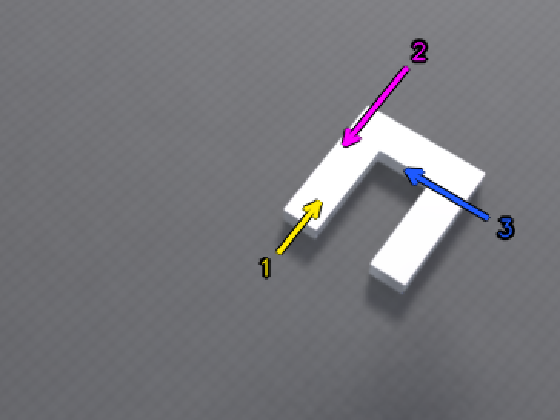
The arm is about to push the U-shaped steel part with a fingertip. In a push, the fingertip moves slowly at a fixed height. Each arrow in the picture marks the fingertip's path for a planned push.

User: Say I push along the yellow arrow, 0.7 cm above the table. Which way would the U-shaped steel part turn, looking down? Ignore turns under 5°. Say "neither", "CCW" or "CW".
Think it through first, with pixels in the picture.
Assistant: The push goes from [279, 252] to [318, 203].
In the picture, it goes mostly up.
The center of mass is at [389, 189].
The push's line passes left of the center of mass.
Pushing up, left of the center of mass, turns it clockwise.
Answer: CW
